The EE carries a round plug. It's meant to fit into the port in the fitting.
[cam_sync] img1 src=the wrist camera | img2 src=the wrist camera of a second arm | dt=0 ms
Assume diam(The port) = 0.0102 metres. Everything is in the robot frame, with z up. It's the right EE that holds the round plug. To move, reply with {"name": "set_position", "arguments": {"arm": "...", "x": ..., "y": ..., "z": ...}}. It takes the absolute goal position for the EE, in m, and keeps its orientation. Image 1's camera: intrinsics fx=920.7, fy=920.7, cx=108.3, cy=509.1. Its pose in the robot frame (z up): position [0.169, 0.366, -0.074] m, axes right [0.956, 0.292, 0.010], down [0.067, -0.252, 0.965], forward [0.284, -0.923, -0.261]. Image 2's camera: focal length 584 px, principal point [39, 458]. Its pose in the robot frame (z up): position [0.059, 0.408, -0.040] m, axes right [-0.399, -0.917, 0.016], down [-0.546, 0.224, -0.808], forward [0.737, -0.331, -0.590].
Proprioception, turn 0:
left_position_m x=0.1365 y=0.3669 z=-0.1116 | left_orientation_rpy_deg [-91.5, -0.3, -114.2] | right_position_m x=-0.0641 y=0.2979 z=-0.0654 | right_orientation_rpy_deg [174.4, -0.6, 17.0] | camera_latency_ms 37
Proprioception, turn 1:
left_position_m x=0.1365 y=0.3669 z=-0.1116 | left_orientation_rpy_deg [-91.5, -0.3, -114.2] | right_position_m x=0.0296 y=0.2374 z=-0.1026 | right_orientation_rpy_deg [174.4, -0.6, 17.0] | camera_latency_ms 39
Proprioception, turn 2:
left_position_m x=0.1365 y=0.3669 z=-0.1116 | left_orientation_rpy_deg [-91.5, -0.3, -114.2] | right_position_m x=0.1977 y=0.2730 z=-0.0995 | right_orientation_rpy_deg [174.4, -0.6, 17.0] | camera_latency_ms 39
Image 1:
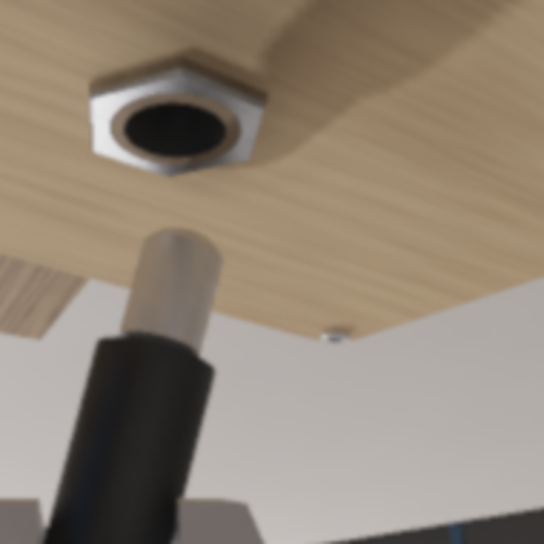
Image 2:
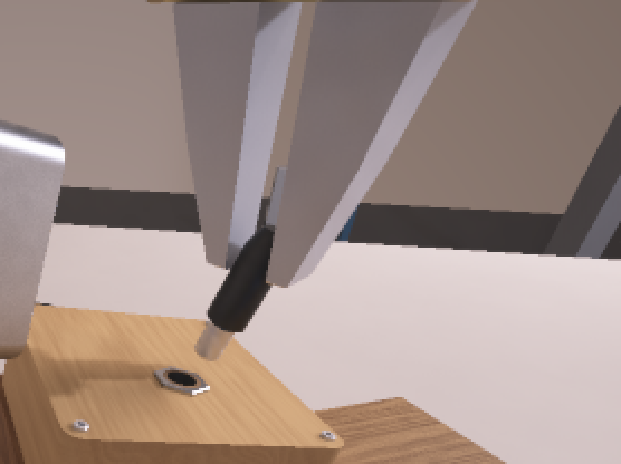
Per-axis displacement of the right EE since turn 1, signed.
x=0.1681 y=0.0356 z=0.0031
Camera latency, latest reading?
39 ms
